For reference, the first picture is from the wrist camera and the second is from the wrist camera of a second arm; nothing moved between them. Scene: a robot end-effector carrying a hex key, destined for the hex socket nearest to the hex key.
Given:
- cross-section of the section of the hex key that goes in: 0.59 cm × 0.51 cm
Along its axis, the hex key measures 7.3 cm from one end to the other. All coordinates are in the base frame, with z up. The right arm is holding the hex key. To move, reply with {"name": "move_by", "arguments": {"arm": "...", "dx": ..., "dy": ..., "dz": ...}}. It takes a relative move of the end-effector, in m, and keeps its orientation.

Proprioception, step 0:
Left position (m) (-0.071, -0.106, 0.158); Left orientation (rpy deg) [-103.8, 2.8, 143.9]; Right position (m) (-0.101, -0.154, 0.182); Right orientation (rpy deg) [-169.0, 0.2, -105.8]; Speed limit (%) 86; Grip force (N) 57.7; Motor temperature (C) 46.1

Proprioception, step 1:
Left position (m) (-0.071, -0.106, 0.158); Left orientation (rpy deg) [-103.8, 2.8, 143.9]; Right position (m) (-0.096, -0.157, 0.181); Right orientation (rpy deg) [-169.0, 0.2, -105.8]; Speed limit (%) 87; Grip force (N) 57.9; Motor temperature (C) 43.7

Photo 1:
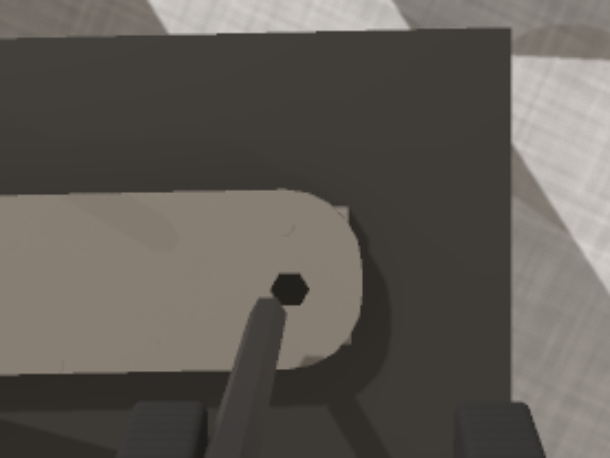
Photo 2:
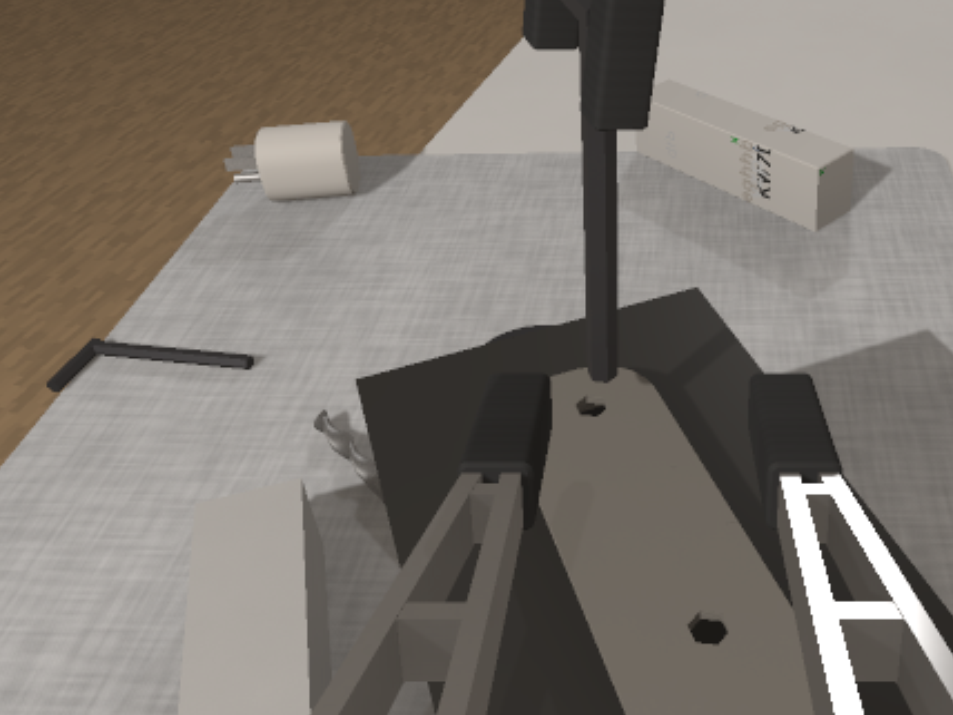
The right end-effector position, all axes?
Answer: (-0.096, -0.157, 0.181)
